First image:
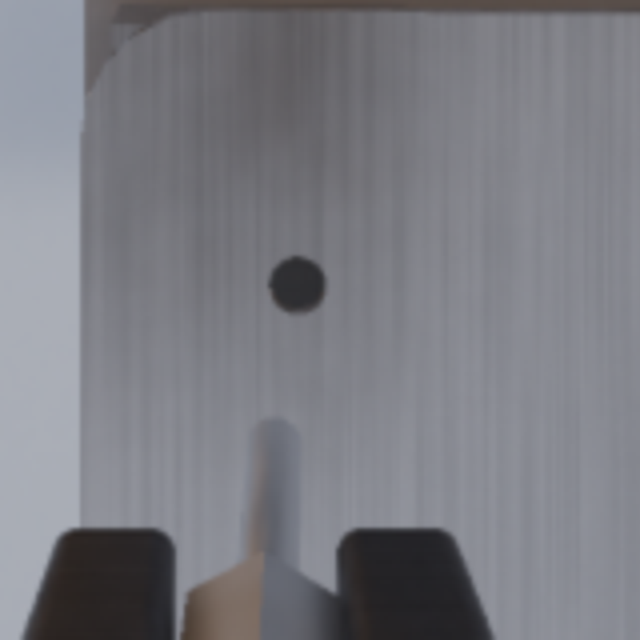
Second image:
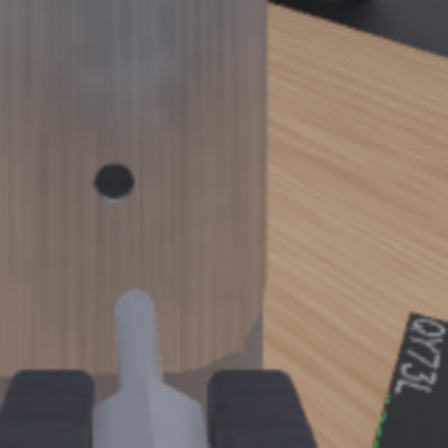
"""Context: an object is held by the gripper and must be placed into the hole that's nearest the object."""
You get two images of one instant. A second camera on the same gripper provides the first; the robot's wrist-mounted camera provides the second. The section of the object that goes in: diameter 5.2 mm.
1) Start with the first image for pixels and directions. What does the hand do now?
Shift the object 2.6 mm right and 1.2 mm to the far side. Then guide it straight in.
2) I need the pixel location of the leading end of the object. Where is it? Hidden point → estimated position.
[275, 439]
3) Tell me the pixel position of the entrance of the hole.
[297, 285]
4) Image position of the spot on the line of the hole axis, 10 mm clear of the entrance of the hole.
[299, 328]
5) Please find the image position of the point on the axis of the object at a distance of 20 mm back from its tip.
[266, 600]
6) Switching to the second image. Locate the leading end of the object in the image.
[134, 305]
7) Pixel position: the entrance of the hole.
[114, 183]
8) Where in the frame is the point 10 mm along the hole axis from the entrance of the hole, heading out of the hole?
[114, 212]
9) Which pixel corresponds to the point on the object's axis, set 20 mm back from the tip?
[144, 412]
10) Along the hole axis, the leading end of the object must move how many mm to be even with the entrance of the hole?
32.5 mm
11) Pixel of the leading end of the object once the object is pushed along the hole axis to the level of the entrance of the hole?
[129, 189]
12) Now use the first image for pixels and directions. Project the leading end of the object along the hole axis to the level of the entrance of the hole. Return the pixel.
[275, 275]
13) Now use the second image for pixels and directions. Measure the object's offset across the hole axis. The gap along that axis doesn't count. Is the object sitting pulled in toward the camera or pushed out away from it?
Pushed out away from the camera, 1.2 mm.
